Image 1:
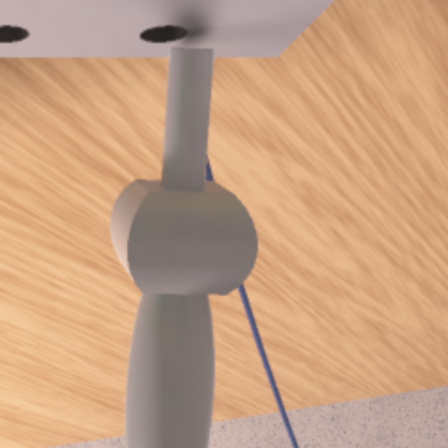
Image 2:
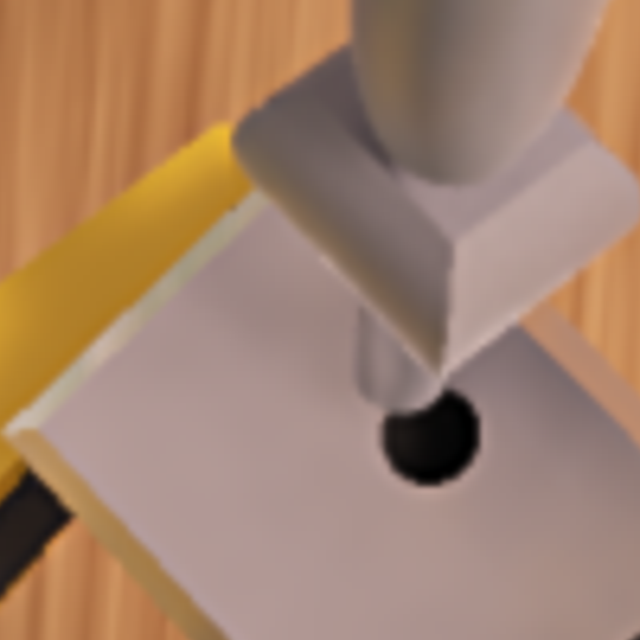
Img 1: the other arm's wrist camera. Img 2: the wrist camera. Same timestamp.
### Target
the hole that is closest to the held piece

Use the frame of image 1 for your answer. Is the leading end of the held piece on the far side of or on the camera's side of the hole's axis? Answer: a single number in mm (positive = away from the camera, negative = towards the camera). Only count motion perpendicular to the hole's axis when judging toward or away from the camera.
+2
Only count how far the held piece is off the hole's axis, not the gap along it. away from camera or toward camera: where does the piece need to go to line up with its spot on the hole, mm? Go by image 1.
toward camera, 2 mm
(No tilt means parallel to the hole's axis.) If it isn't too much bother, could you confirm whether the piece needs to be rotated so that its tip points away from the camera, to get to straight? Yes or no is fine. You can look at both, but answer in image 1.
Yes
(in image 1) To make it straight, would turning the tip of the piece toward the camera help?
No
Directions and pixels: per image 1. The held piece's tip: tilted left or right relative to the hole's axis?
Right
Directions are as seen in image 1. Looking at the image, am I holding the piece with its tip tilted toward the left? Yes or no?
No
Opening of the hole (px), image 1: (163, 34)
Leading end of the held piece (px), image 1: (191, 47)
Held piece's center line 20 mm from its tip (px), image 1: (178, 251)
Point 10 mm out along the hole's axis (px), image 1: (168, 137)
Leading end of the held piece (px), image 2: (398, 370)
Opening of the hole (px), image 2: (430, 435)
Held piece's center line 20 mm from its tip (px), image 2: (442, 157)
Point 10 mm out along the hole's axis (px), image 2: (381, 396)
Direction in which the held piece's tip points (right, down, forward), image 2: [-0.13, 0.40, 0.91]
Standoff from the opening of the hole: 1 mm
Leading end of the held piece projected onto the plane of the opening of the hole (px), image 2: (403, 374)
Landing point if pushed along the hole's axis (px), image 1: (191, 38)
